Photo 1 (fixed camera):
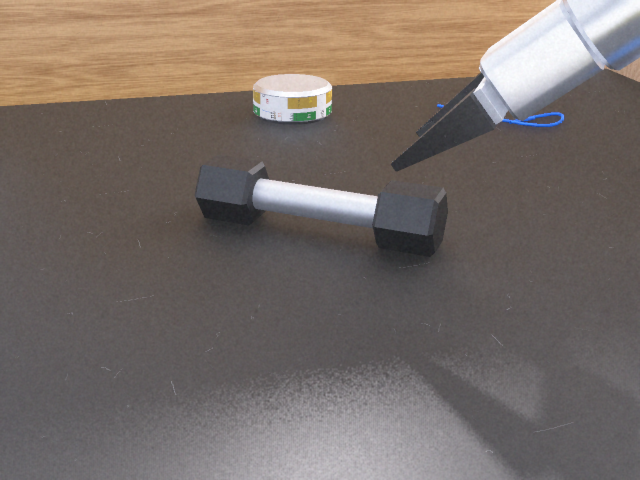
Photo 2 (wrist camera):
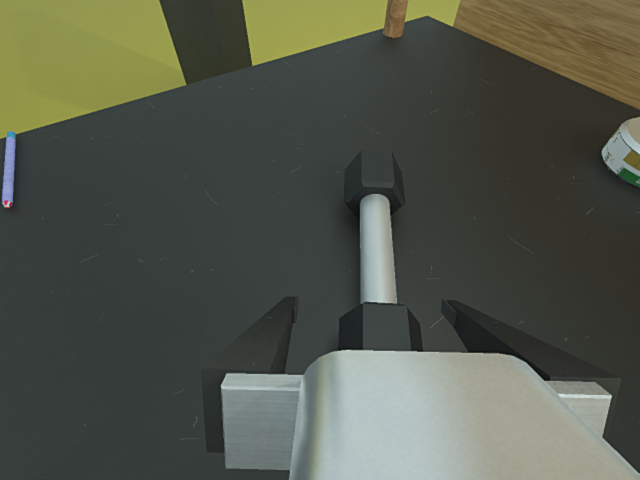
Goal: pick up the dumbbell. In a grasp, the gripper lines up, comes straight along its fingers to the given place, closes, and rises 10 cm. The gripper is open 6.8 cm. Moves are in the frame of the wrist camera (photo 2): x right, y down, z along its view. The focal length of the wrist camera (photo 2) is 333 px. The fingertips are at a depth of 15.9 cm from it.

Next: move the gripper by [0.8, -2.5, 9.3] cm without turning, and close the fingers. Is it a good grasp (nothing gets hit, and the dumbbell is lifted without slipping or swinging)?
Yes.

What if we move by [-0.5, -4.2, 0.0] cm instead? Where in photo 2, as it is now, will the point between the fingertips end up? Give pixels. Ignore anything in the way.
[359, 215]

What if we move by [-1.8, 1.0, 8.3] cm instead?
[327, 295]

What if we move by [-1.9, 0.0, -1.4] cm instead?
[330, 309]

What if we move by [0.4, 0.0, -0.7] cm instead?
[380, 306]

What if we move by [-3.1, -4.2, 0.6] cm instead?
[304, 216]

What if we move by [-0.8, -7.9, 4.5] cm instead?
[344, 160]
